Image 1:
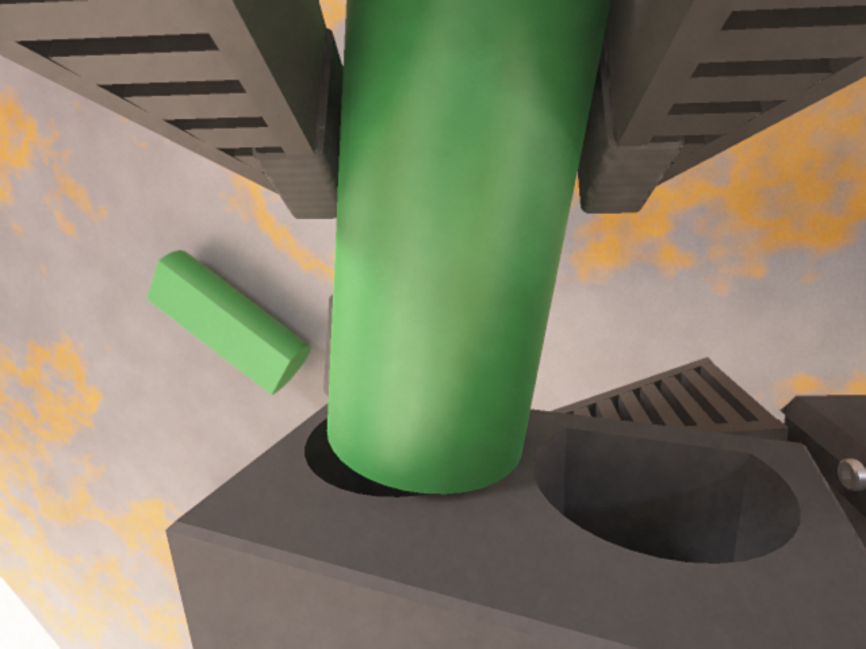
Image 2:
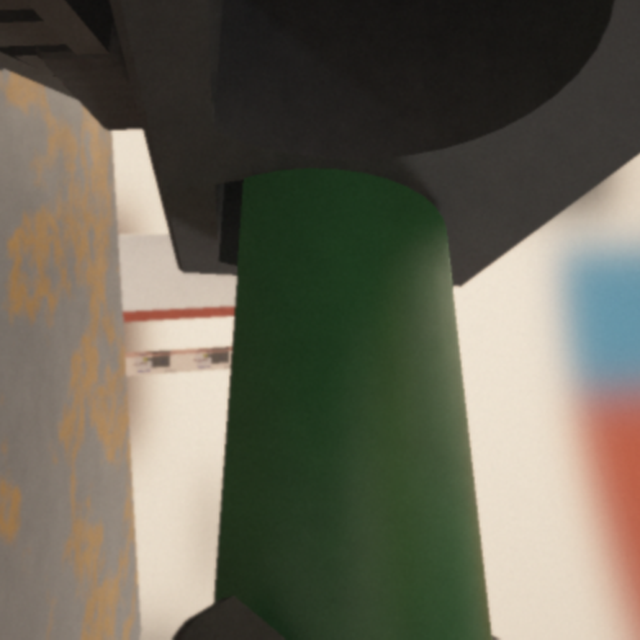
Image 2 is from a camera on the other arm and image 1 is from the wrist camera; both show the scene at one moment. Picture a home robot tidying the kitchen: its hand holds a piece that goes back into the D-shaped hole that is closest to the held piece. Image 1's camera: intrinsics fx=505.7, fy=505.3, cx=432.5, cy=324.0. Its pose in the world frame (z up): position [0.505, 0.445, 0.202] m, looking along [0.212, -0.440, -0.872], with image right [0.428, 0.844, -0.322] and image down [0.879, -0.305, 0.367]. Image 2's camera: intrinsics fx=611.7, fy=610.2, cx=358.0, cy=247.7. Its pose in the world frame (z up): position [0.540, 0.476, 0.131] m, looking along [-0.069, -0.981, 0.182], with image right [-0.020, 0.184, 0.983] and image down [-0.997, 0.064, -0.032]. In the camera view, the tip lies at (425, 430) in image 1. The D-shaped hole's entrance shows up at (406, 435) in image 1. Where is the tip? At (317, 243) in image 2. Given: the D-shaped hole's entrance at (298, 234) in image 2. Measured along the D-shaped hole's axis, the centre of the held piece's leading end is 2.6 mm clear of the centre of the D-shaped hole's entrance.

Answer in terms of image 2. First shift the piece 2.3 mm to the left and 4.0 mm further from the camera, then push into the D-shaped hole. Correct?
Not yet. Swing the piece's back end 9° further from the camera, pivoting on its tip. Then make that move, and guide it straight in.
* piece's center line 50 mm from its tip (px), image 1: (467, 79)
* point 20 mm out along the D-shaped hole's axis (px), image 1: (399, 318)
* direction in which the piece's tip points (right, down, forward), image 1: [-0.11, 0.94, 0.34]
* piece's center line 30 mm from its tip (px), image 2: (316, 521)
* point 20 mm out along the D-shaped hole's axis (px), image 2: (294, 398)
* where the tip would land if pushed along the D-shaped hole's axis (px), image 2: (317, 223)
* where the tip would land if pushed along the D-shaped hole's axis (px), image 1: (426, 444)
